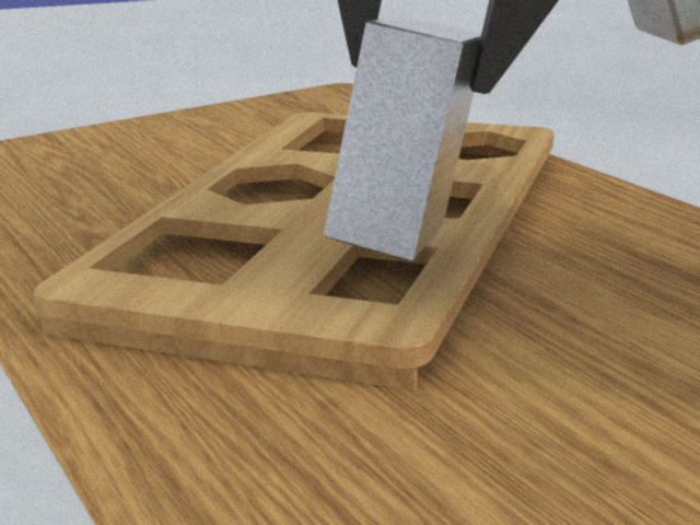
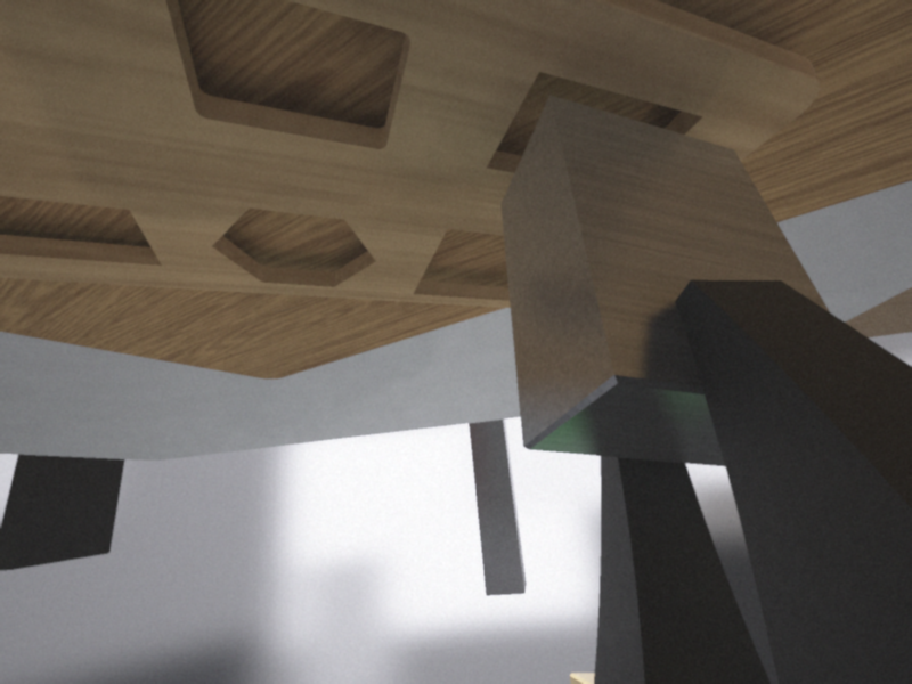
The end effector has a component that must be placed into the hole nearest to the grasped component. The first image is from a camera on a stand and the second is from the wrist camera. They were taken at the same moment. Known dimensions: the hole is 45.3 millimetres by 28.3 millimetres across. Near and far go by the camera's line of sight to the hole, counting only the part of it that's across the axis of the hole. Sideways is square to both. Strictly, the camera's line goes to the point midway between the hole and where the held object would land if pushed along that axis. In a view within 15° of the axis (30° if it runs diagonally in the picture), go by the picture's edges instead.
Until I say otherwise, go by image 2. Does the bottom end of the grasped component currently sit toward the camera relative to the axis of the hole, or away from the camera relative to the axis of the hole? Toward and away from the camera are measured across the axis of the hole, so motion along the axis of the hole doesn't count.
Toward

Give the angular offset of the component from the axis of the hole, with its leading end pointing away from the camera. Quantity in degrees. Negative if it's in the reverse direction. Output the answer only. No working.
14

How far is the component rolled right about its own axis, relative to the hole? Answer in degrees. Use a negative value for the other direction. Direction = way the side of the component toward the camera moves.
-3

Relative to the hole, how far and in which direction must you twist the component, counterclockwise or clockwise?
Twist it 3° clockwise.

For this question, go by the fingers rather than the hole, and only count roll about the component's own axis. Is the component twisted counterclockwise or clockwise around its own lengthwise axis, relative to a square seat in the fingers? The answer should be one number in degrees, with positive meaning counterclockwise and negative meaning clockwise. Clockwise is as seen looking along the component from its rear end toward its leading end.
-14
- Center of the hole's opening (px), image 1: (376, 269)
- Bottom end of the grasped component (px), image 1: (385, 232)
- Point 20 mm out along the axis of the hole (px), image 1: (375, 210)
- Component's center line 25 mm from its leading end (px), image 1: (402, 155)
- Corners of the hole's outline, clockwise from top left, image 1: (358, 239), (438, 247), (398, 304), (308, 293)
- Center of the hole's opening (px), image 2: (589, 143)
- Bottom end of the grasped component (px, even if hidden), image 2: (609, 176)
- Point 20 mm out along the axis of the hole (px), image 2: (605, 209)
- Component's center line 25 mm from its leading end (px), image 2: (633, 254)
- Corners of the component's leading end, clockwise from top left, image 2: (551, 97), (727, 149), (652, 234), (504, 200)
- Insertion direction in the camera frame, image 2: [-0.09, -0.94, 0.33]
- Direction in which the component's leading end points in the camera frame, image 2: [0.00, -0.85, 0.53]
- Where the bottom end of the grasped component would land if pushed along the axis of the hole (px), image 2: (598, 133)
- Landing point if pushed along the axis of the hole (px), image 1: (386, 270)
